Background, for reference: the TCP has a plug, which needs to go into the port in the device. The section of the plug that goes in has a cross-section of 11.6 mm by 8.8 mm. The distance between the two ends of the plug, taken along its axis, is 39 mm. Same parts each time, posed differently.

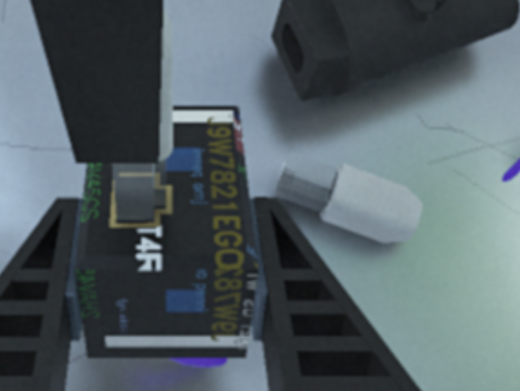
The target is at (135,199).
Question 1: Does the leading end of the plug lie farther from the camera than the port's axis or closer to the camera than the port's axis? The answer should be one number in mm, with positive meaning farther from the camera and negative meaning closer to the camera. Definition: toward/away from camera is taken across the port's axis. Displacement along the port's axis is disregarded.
0
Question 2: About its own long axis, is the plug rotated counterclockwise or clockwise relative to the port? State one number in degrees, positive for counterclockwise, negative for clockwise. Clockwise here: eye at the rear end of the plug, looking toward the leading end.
0
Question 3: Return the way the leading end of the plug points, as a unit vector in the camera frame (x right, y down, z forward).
[0.01, 0.72, 0.69]

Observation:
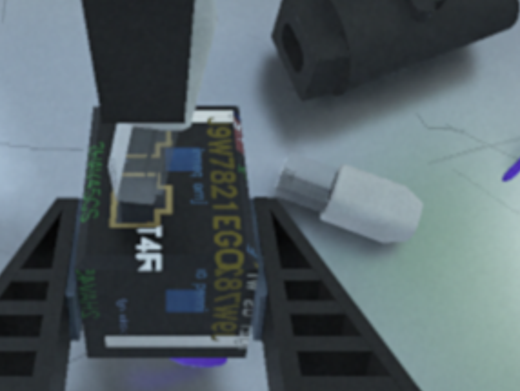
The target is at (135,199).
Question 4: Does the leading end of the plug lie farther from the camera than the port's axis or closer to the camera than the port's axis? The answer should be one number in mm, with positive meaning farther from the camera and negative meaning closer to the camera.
-1
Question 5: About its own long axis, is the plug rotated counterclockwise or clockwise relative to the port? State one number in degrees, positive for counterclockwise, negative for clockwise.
9
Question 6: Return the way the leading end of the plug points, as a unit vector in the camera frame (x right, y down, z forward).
[-0.21, 0.86, 0.46]

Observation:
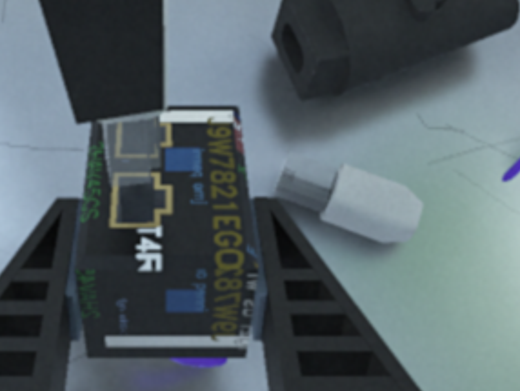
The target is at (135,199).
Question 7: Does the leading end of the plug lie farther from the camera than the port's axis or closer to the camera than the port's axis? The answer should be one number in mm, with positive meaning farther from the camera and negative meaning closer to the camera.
-1
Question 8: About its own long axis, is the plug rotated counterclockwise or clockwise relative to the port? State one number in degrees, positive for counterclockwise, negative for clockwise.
9
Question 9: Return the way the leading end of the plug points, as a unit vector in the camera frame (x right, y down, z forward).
[0.01, 0.72, 0.69]

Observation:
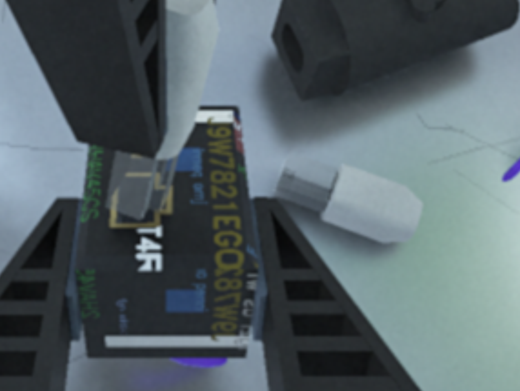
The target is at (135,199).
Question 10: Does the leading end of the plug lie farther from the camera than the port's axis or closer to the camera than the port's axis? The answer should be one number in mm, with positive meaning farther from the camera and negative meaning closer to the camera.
-1
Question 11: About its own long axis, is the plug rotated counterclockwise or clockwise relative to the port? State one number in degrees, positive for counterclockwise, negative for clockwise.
-19
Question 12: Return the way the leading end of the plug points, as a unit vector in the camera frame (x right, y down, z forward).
[-0.18, 0.75, 0.64]

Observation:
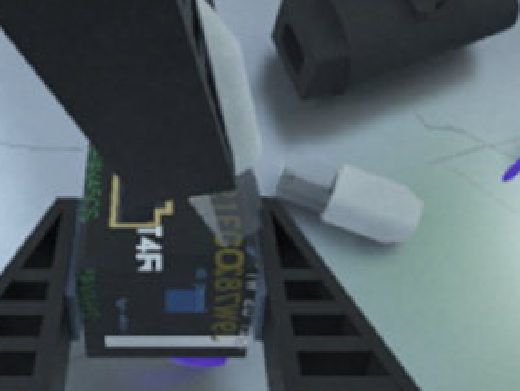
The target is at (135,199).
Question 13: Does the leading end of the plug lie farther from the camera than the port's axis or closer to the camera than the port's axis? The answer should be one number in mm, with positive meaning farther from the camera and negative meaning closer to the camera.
-13
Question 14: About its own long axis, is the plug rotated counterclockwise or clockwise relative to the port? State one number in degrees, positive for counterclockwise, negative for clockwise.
26
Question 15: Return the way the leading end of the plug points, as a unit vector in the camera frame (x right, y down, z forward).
[0.25, 0.67, 0.70]

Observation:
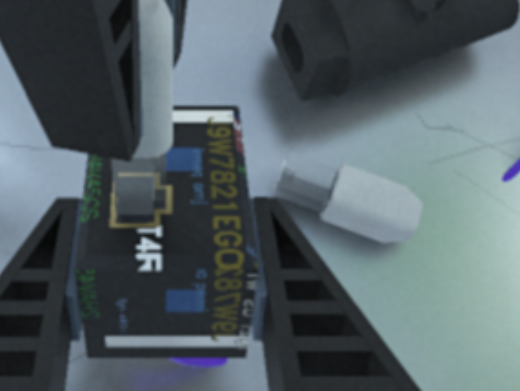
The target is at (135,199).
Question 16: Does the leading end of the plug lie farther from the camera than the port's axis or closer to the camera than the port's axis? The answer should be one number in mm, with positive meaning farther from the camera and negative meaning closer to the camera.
0
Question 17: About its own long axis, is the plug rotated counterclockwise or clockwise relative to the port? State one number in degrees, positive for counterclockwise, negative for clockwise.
0
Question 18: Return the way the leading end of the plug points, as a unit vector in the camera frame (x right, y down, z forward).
[0.01, 0.72, 0.69]

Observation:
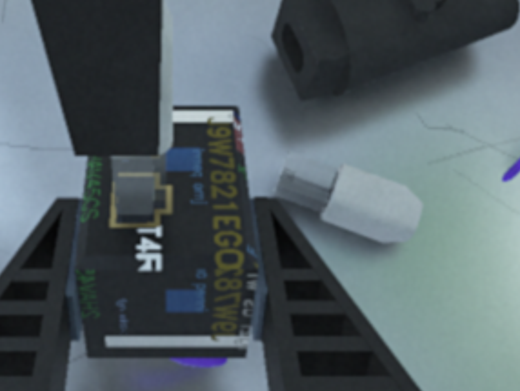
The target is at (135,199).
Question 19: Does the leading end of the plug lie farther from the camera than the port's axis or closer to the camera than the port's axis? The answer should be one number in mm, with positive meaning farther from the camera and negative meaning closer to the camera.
0
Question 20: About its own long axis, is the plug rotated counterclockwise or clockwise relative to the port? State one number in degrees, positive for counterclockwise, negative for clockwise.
0
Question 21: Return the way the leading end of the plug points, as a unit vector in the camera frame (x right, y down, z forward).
[0.01, 0.72, 0.69]

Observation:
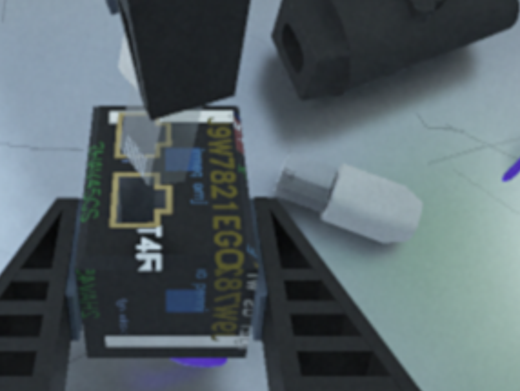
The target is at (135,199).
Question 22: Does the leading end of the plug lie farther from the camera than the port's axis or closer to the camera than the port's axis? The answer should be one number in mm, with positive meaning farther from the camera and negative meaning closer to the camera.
-4
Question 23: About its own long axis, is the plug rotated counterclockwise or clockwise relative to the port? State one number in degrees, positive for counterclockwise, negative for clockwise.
25
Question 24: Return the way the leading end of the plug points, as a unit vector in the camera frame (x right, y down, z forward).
[-0.19, 0.83, 0.52]
